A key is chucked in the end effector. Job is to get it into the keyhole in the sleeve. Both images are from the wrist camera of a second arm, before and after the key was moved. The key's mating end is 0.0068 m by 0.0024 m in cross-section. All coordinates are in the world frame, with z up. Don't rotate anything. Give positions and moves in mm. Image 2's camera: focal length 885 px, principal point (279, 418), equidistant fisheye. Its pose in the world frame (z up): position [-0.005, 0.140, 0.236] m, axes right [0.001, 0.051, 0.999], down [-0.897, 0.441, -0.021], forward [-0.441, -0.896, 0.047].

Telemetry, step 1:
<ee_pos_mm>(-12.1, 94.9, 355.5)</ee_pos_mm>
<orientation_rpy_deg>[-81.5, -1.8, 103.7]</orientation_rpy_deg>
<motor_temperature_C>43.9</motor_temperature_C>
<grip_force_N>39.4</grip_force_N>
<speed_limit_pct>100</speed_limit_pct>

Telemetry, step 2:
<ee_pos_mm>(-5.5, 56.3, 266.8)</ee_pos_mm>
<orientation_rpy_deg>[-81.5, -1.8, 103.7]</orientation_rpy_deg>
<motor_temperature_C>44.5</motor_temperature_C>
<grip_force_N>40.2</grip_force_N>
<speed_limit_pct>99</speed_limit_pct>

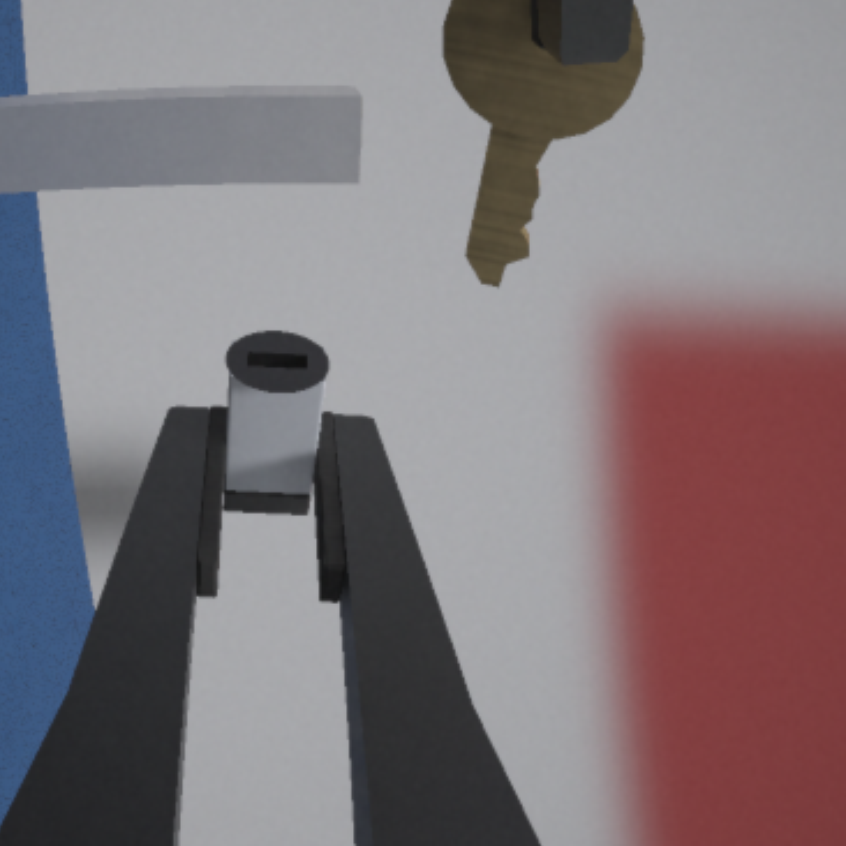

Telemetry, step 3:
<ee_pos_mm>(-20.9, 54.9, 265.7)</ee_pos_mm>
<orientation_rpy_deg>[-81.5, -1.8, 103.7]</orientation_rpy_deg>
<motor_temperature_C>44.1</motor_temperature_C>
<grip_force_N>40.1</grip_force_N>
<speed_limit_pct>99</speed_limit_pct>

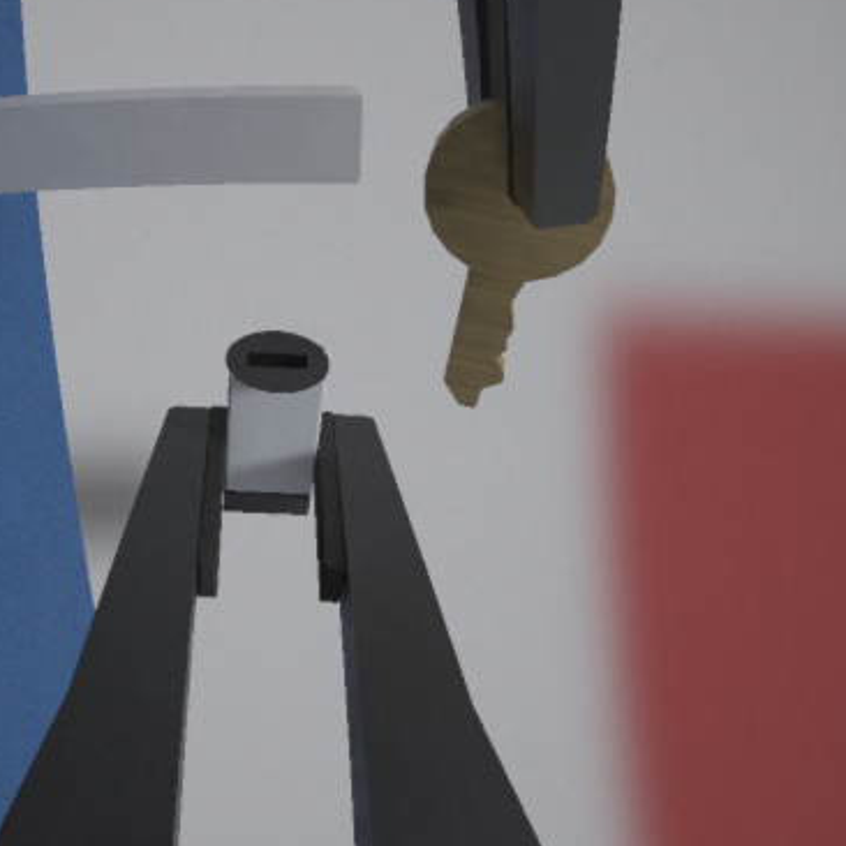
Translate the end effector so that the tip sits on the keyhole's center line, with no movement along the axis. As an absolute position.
(-17.8, 47.8, 243.5)
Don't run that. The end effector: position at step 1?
(-12.1, 94.9, 355.5)
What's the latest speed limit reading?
99%
